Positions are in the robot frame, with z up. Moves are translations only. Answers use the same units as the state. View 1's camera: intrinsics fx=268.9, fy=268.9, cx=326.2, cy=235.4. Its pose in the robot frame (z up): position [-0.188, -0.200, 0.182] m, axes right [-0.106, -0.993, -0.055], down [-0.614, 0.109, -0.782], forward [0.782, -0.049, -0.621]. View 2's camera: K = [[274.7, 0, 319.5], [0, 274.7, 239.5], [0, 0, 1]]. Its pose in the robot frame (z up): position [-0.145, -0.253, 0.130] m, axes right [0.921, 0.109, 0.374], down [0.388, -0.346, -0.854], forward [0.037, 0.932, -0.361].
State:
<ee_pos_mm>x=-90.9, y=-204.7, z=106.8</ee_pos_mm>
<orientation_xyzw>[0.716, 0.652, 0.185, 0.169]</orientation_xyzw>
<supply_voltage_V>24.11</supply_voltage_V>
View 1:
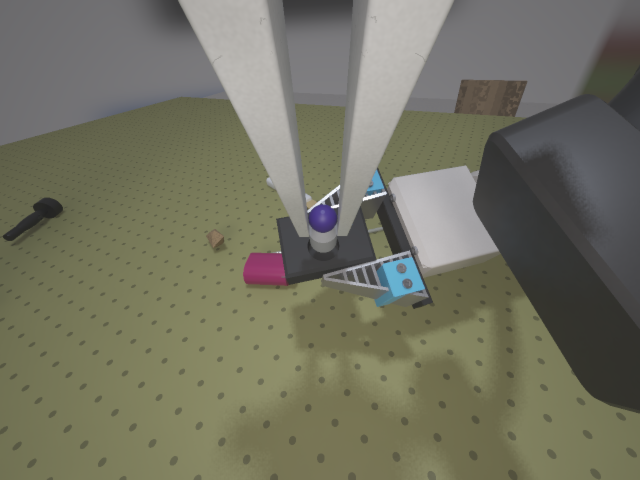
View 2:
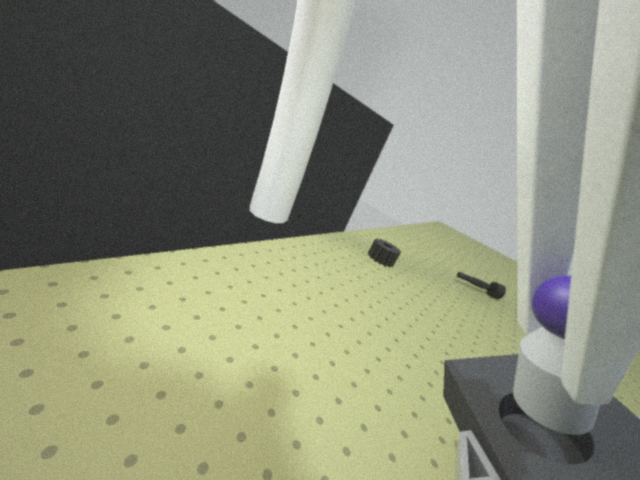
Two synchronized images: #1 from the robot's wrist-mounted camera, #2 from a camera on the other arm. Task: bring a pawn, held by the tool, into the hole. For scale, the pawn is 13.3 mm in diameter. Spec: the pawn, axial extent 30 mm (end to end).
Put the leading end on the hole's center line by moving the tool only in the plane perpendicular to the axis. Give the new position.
x=-91.5, y=-204.6, z=106.4
